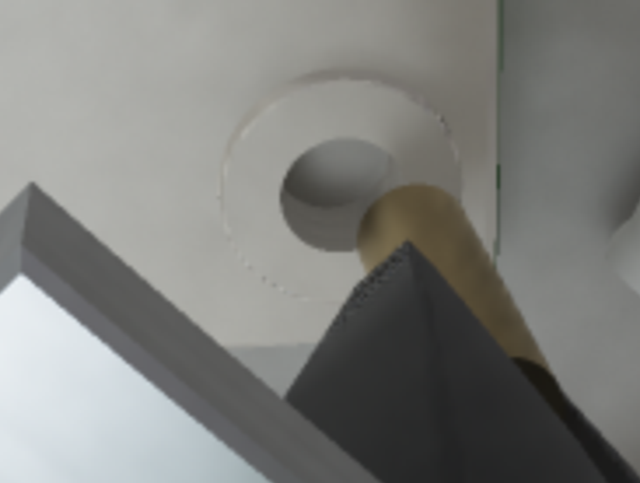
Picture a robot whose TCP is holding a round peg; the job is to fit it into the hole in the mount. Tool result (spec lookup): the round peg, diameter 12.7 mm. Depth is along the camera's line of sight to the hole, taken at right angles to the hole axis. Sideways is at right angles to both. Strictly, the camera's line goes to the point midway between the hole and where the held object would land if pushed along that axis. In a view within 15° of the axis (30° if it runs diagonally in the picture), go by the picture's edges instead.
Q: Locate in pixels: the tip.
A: (413, 237)

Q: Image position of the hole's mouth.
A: (343, 196)

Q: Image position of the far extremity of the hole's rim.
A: (361, 248)

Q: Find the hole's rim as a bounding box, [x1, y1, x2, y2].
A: [280, 138, 404, 252]

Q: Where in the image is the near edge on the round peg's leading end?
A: (397, 187)

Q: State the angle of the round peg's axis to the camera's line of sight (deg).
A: 27

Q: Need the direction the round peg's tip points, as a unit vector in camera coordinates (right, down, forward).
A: [0.01, -0.33, 0.95]

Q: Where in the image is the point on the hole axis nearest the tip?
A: (352, 229)

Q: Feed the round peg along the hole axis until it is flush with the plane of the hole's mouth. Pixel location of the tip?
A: (401, 204)

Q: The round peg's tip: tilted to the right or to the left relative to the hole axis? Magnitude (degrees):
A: 2° left

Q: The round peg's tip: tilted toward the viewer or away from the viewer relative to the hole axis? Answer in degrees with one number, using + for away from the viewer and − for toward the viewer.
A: 2

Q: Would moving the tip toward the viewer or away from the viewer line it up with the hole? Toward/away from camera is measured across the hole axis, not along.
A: toward

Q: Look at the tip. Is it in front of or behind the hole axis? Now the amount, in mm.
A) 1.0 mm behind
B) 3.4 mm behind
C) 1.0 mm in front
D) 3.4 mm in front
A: B
